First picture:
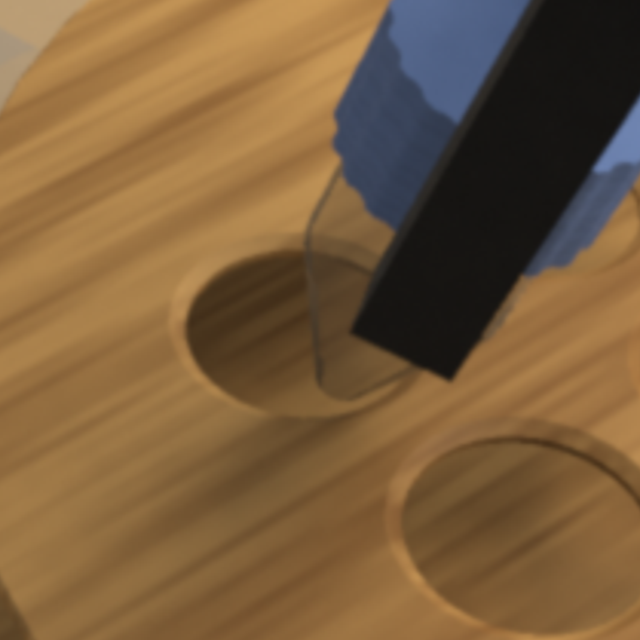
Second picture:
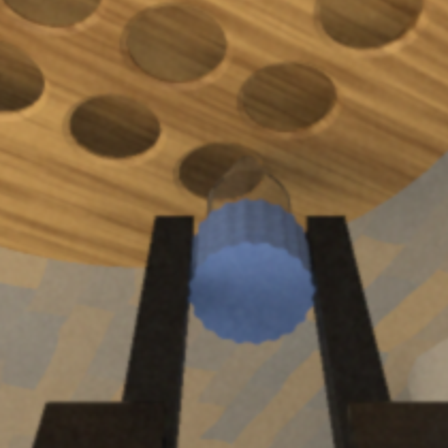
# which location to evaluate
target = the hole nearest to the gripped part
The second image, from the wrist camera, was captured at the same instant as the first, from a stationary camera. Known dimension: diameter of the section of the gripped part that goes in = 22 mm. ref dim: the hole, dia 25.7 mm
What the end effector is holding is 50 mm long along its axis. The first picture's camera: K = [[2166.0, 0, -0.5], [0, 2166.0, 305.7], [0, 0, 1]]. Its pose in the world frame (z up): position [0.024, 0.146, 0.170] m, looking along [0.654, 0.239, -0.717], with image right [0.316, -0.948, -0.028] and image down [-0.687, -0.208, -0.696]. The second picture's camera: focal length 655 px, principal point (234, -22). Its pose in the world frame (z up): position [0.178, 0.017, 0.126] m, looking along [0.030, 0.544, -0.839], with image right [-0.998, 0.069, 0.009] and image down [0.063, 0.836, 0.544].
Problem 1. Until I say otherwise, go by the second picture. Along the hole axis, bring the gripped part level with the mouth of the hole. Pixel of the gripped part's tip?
(247, 161)

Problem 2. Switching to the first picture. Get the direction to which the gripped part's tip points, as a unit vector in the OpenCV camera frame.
[-0.23, 0.61, 0.76]

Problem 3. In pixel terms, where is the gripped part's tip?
(339, 380)

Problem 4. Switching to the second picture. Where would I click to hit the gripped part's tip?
(247, 163)

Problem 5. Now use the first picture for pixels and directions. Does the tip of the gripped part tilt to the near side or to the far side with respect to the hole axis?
Far side

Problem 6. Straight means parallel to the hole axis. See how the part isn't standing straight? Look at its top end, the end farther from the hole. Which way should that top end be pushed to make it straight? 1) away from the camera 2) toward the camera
1

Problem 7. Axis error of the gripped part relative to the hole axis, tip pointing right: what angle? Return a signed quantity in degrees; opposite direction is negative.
-15.4

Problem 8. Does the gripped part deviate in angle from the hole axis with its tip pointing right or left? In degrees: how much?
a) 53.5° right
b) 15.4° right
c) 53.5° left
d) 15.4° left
d

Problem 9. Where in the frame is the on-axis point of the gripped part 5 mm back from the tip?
(356, 353)

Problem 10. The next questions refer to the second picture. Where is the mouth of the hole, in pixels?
(221, 176)

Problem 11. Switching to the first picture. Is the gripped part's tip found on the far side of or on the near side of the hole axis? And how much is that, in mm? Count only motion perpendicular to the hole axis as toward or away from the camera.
Near side, 8.7 mm

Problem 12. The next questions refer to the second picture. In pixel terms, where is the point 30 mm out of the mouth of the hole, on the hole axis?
(220, 269)

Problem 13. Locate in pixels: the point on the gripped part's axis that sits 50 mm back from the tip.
(251, 294)

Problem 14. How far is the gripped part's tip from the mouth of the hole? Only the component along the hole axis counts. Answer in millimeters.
0.9 mm

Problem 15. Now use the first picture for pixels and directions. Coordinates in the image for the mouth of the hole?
(301, 323)

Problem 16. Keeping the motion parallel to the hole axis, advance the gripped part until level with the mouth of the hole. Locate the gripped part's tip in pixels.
(339, 386)
